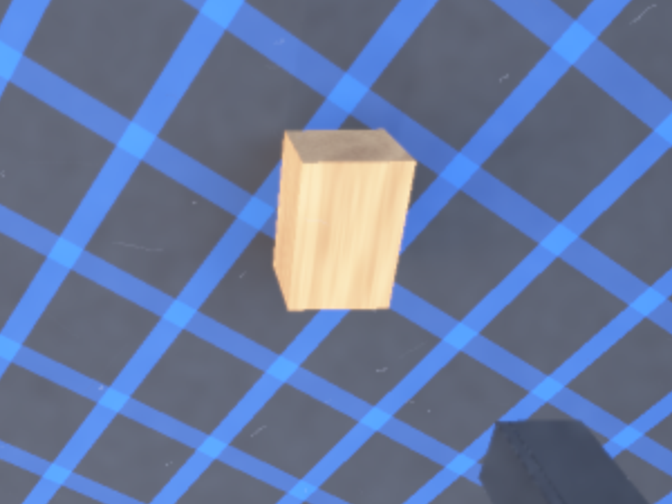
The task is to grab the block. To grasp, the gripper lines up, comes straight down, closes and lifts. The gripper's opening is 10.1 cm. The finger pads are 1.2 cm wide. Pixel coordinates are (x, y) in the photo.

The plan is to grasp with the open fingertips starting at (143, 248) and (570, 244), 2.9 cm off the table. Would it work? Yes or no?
No
